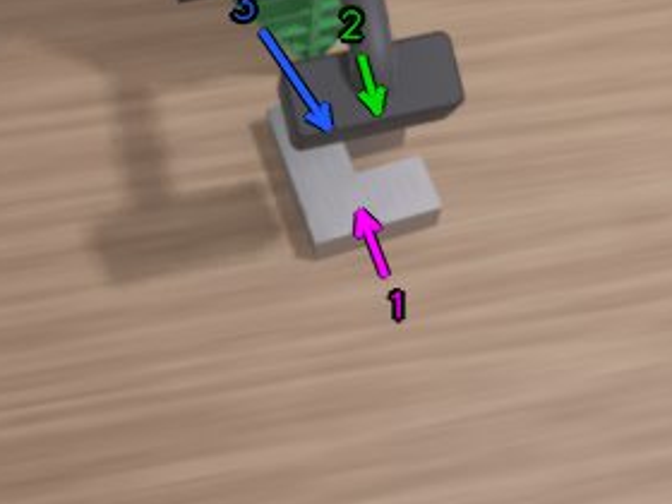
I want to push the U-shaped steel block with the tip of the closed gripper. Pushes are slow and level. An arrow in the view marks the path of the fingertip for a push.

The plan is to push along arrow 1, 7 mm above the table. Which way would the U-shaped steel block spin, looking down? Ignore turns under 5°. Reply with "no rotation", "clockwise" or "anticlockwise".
no rotation
